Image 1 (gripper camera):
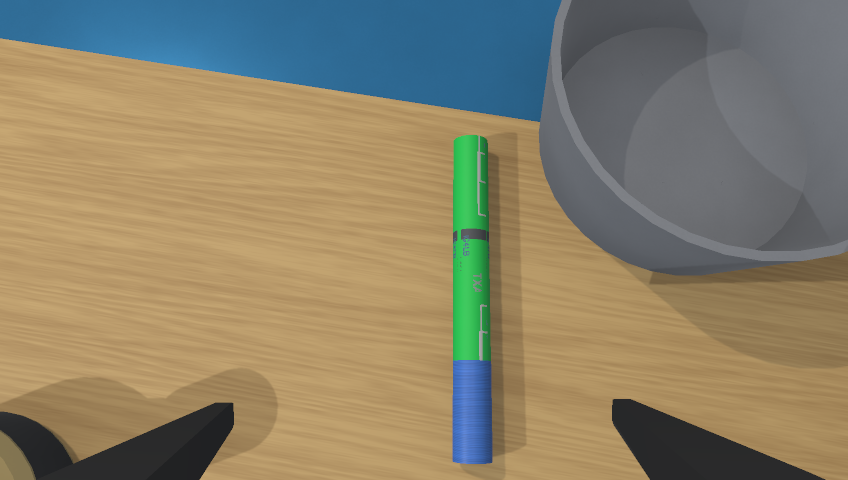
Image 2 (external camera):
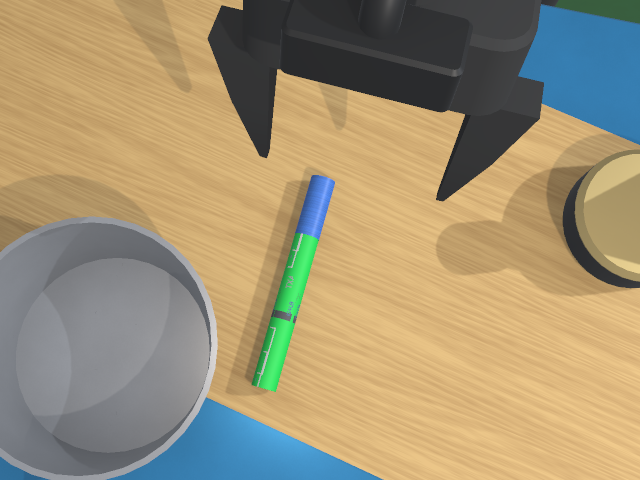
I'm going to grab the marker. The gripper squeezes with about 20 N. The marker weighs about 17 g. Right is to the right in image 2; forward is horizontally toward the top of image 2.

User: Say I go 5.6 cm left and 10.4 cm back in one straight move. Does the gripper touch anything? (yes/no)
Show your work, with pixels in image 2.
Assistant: Path of the gripper's tip: (352, 175) to (240, 376)
Height above the table: 11.4 cm to 11.4 cm
Nothing is in the way.
Answer: no
